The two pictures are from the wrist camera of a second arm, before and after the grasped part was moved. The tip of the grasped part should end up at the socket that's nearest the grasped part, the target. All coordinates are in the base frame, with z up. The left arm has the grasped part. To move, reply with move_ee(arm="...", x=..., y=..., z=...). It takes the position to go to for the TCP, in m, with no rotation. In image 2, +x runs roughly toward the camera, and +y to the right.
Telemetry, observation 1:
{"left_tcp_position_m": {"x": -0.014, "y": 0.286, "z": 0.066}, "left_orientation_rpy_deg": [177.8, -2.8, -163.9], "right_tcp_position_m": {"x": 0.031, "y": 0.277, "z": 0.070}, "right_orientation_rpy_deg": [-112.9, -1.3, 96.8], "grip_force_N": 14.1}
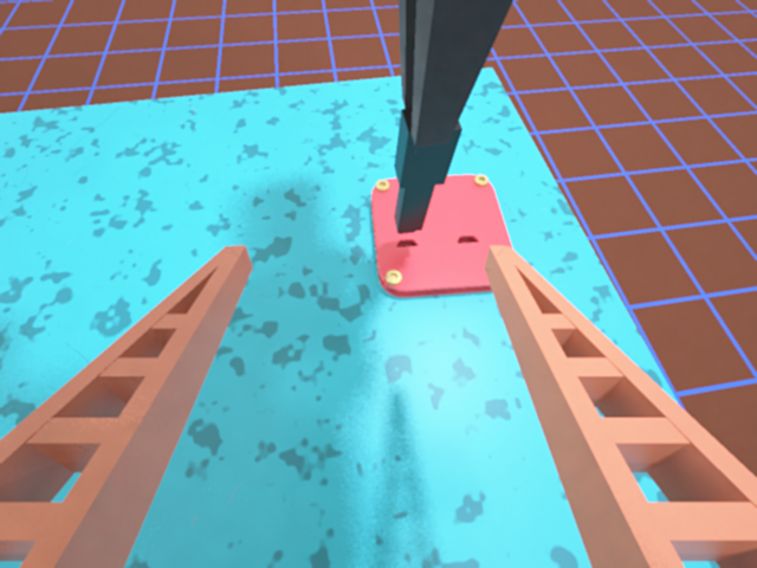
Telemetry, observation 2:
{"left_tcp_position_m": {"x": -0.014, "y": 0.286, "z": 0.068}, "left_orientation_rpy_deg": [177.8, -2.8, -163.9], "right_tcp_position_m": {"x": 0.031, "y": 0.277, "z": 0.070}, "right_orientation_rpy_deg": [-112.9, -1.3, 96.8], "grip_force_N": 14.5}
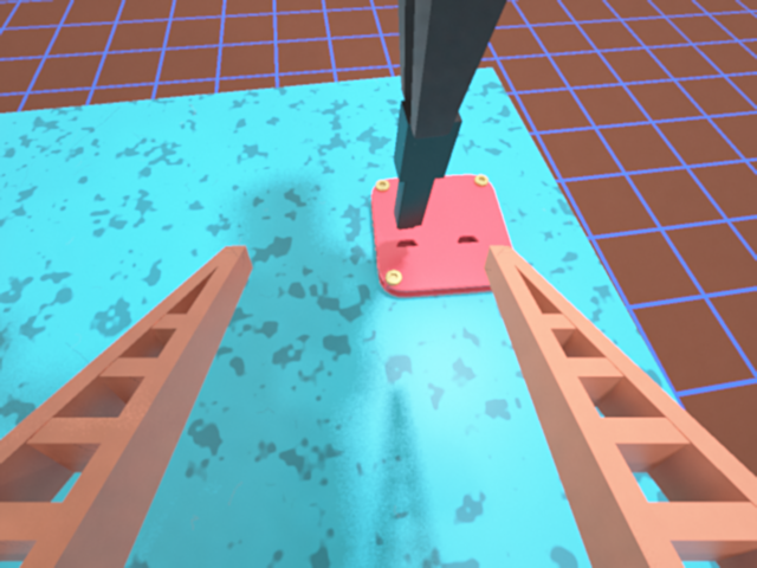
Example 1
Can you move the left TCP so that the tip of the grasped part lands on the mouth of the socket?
move_ee(arm="left", x=-0.014, y=0.288, z=0.057)
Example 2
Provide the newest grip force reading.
14.5 N
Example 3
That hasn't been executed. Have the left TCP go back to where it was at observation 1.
move_ee(arm="left", x=-0.014, y=0.286, z=0.066)
